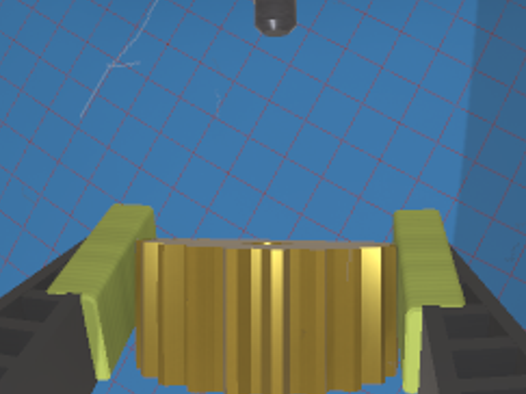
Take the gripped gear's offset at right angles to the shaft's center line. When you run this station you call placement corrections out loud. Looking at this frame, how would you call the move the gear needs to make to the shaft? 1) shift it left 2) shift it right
2
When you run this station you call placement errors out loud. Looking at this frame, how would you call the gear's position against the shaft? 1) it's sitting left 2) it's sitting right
1
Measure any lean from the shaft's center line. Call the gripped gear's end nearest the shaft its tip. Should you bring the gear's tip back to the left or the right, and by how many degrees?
The left, 3°
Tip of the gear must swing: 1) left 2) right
1
